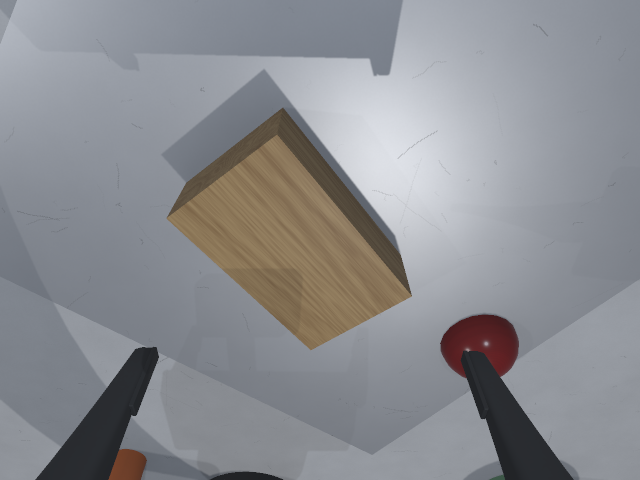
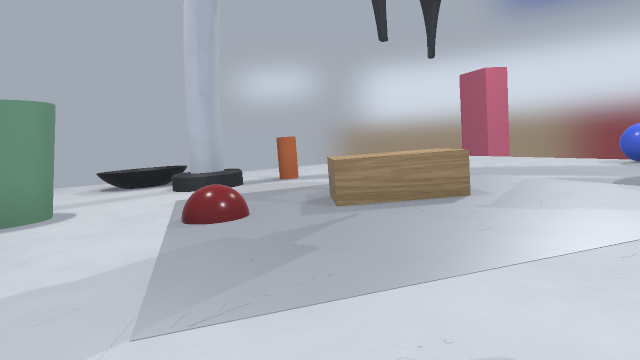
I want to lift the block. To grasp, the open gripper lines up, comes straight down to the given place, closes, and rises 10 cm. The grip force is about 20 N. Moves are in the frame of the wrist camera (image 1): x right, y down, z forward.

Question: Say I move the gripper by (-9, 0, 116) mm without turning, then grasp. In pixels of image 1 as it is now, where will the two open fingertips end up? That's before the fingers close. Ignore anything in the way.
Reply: (219, 297) and (377, 299)

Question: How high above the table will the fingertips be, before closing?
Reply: 15 mm

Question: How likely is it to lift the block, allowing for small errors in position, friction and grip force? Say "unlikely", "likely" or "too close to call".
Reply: unlikely
